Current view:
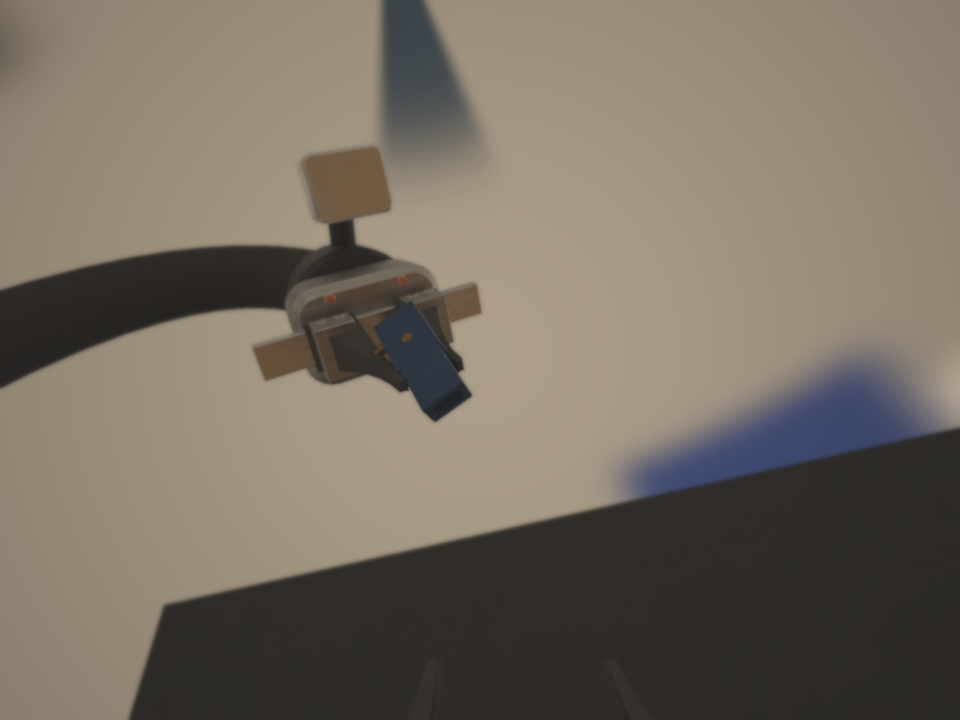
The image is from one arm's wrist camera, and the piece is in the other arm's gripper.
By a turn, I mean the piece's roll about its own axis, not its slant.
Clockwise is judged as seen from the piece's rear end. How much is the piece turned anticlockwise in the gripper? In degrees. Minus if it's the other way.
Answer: -25

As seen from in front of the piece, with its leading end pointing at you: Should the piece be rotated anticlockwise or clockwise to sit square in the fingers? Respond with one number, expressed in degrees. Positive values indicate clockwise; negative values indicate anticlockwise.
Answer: 25

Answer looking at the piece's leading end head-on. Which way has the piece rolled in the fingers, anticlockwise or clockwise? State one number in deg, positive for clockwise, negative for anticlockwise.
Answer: -25
